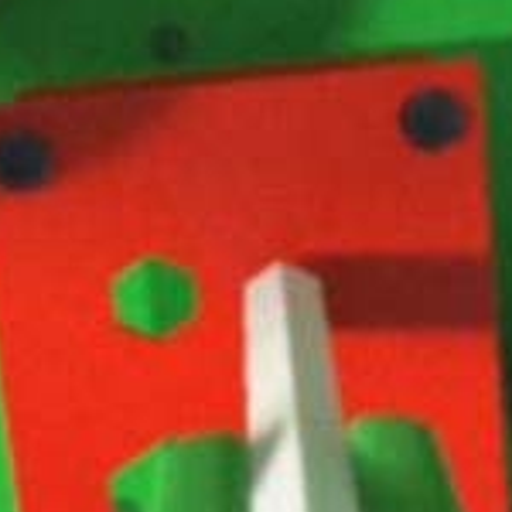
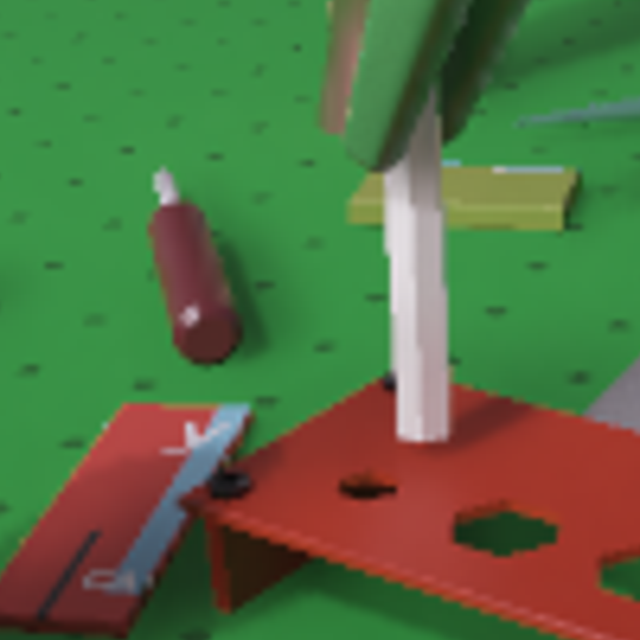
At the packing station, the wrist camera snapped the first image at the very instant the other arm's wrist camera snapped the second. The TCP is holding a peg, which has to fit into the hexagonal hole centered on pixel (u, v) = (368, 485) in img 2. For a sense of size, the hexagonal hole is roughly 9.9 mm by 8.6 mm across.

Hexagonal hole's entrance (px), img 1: (154, 299)
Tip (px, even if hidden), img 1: (283, 300)
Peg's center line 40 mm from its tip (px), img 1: (299, 457)
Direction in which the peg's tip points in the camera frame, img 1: [-0.06, -0.26, 0.96]
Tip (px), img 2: (425, 433)
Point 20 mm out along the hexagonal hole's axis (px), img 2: (360, 356)
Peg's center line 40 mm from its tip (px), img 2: (413, 172)
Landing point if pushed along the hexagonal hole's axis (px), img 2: (426, 451)
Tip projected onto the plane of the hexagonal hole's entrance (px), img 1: (282, 291)
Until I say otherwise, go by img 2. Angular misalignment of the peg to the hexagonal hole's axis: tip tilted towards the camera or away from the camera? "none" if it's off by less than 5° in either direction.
none
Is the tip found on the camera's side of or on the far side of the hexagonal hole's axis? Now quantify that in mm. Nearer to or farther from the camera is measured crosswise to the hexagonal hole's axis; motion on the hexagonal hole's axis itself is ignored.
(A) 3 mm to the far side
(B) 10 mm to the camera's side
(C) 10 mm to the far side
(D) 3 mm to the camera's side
C
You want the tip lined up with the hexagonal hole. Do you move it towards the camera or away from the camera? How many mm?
Towards, 10 mm
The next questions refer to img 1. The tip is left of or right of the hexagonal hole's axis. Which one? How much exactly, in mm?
Right, 13 mm
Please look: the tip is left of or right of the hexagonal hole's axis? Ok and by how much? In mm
Right, 13 mm
